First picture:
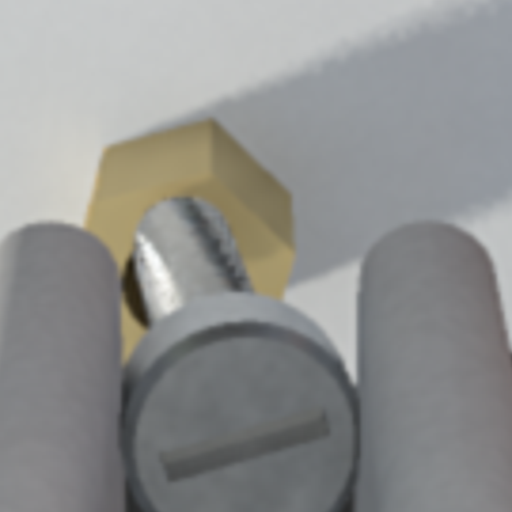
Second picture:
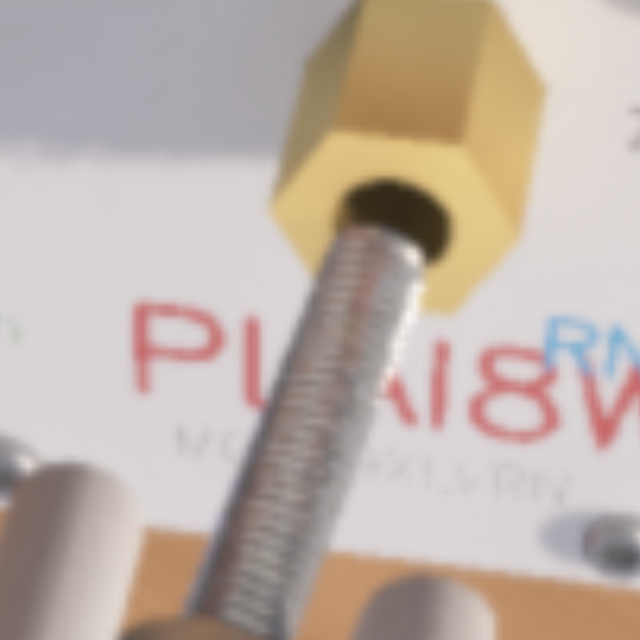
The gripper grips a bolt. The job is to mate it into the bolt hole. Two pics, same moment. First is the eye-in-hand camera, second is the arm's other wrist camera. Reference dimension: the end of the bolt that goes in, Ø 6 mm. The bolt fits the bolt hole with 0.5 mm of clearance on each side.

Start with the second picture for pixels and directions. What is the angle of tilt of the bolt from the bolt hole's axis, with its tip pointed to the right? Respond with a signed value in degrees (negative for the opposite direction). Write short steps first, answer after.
Tip at (375,264)
20 mm back along its center line: (282,509)
If it were straight, that would be at (320,513)
The difference has a component of 37.9 px to the left
At about 19.04 px/mm, that's 37.9 / 19.04 = 2.0 mm
Its rear end leans asin(2.0 / 20) = 6° that way, so its tip points to the right
=> 6
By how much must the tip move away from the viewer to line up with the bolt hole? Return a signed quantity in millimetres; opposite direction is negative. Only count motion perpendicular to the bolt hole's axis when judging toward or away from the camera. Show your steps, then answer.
The second picture: tip at (375,264), bolt hole at (393,226)
The first picture: tip at (181,242), bolt hole at (179,284)
Let g be the gap along the axis, d the offset away from the second picture's camera, and s the offset to the right in the second picture
s ≈ -0.5 mm
In the second picture it looks 2.3 mm out along the axis: 0.66 g + 0.76 d = 2.3
In the first picture it looks -2.5 mm out along the axis: 0.29 g - 0.94 d + 0.2 s = -2.5
Solving: g = 0.4 mm, d = 2.7 mm
=> -2.7
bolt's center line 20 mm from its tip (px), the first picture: (210,332)
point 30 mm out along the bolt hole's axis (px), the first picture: (166,457)
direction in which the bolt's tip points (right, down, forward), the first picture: [-0.10, -0.16, 0.98]
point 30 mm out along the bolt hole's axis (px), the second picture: (307,615)
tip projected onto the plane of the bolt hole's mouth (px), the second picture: (376,259)
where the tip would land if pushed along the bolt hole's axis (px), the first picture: (181,240)
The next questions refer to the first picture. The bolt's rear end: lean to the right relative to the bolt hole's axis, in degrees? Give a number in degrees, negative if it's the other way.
5
